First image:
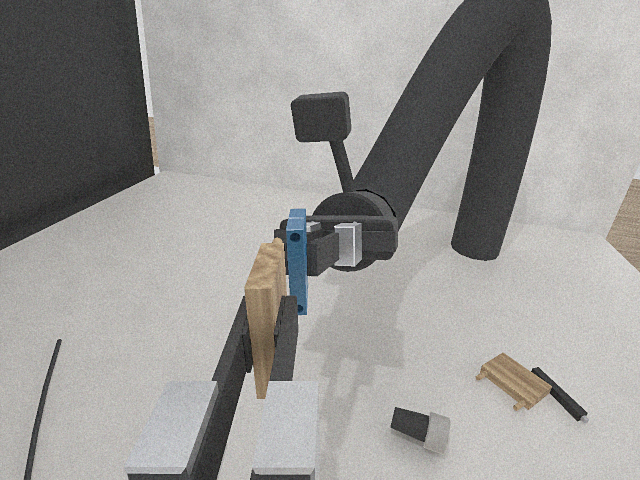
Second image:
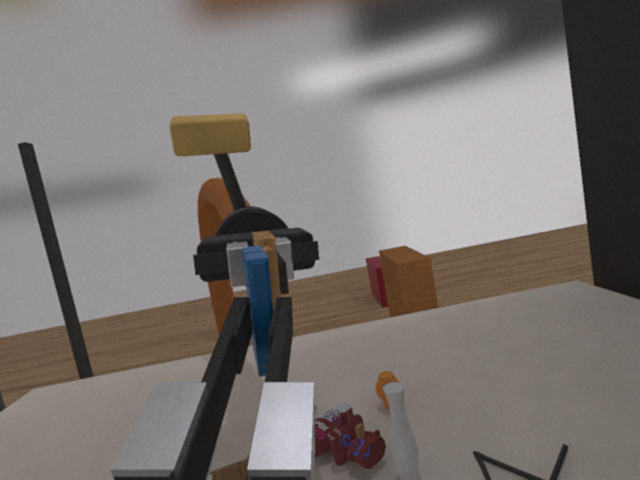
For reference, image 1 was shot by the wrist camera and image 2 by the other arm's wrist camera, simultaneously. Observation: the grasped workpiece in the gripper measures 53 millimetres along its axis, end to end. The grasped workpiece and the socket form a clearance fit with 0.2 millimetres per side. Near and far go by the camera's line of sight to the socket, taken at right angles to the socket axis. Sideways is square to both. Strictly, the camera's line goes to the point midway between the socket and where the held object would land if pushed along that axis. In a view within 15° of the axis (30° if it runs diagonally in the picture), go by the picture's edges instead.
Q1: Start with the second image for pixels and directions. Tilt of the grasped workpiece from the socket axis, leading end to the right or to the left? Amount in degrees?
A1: 1° left

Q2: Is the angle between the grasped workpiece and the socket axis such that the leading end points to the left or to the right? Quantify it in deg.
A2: 1° left

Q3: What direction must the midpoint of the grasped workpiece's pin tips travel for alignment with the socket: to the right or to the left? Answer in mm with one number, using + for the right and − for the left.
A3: -8.0

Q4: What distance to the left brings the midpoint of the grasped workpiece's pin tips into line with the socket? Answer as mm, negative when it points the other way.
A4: +8.0

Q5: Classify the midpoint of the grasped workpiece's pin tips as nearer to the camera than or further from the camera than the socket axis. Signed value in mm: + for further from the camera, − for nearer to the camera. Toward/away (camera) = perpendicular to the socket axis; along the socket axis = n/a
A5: +3.4

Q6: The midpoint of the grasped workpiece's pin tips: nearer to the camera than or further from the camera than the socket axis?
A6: Further

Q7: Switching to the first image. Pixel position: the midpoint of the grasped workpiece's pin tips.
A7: (280, 278)

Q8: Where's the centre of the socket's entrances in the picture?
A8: (296, 274)

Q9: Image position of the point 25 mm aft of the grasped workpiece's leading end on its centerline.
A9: (273, 306)

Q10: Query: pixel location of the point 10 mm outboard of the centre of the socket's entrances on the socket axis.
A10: (295, 284)

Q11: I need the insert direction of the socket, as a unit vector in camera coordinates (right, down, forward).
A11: [-0.02, -0.38, 0.92]

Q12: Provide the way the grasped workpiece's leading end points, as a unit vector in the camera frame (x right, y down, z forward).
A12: [0.01, -0.40, 0.91]

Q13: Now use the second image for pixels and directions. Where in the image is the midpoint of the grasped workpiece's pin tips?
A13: (273, 295)

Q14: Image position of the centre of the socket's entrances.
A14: (256, 296)

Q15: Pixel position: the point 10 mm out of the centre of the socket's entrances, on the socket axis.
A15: (254, 291)

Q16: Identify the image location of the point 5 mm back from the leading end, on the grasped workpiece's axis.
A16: (272, 292)

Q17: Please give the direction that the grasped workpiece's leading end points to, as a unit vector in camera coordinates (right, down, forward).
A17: [0.23, 0.10, -0.97]

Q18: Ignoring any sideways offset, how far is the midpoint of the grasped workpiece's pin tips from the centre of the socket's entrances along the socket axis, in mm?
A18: 1.6 mm

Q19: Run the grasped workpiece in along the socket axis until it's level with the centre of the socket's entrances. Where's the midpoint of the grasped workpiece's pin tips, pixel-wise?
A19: (273, 296)

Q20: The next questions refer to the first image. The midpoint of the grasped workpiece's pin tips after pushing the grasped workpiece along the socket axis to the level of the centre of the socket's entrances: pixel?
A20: (280, 276)
